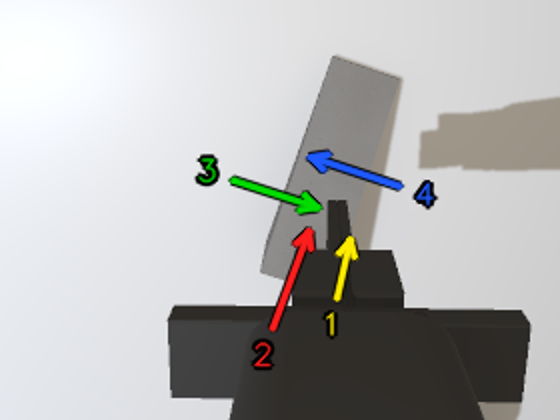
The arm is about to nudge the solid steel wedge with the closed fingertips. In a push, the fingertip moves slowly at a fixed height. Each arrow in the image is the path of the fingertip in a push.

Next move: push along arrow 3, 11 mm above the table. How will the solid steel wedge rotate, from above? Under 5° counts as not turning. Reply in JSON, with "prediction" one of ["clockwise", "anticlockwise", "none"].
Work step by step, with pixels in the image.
The push goes from (233, 180) to (317, 207).
In the image, it goes mostly right.
The center of mass is at (321, 194).
The push's line passes below the center of mass.
Pushing right, below the center of mass, turns it counterclockwise.
Answer: {"prediction": "anticlockwise"}
